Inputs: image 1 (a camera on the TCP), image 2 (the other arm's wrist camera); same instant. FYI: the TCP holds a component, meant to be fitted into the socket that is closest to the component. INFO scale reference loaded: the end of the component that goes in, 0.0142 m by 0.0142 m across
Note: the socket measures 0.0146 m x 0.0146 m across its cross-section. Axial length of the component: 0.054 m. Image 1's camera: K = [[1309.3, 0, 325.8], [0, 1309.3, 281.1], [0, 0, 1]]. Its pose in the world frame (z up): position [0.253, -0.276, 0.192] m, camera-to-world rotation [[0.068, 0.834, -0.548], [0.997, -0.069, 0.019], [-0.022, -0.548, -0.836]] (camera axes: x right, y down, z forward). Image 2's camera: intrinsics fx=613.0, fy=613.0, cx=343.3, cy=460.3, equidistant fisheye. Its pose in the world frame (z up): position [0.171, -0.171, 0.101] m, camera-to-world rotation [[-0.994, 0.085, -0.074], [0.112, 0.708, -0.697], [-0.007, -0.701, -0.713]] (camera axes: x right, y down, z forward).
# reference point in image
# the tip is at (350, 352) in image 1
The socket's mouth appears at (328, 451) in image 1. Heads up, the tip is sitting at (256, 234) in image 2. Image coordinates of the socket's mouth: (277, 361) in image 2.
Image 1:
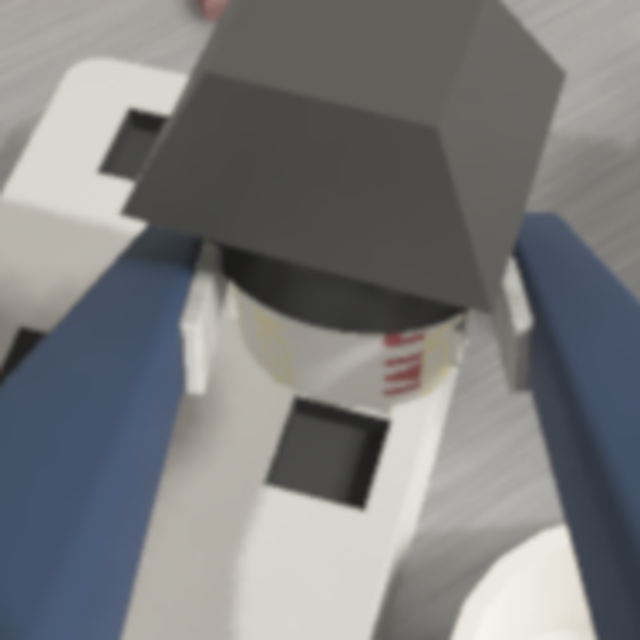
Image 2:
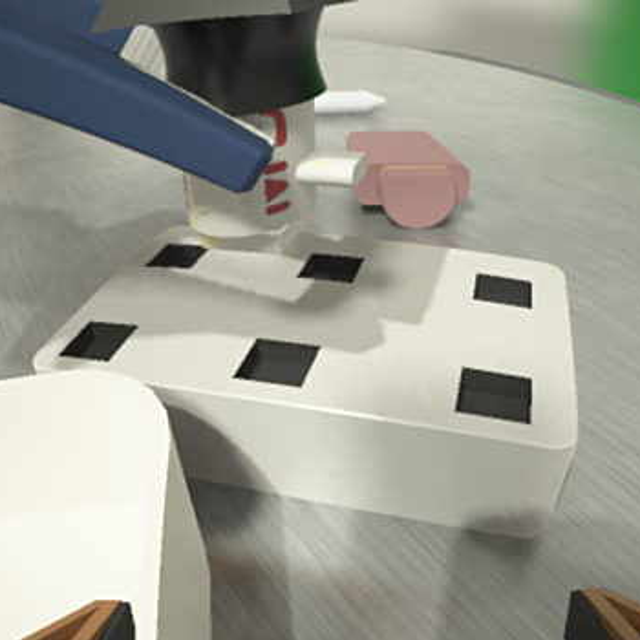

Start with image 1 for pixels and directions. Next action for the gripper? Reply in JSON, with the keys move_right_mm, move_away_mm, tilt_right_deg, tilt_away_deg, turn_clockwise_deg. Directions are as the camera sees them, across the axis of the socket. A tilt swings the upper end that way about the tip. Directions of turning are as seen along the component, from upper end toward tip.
{"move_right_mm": -3.1, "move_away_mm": 1.5, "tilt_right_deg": 0, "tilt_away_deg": 0, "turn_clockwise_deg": -2}
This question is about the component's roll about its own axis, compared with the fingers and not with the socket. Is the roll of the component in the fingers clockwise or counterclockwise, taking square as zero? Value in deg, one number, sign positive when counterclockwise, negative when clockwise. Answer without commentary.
-17.9
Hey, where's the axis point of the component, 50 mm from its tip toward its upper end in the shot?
(350, 64)
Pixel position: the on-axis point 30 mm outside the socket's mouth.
(323, 341)
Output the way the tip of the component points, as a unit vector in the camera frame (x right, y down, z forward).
[0.02, 0.55, 0.84]
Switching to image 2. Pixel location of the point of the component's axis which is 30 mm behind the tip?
(243, 65)
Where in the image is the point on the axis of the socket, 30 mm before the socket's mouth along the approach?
(266, 226)
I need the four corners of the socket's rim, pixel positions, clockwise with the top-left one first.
(256, 337), (321, 346), (301, 388), (231, 378)
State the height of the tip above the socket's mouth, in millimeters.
29.9 mm
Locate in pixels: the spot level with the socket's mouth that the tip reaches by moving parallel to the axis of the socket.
(270, 371)
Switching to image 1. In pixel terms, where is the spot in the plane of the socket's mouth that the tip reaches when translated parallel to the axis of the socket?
(351, 460)
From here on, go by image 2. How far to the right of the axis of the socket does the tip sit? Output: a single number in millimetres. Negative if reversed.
-1.7
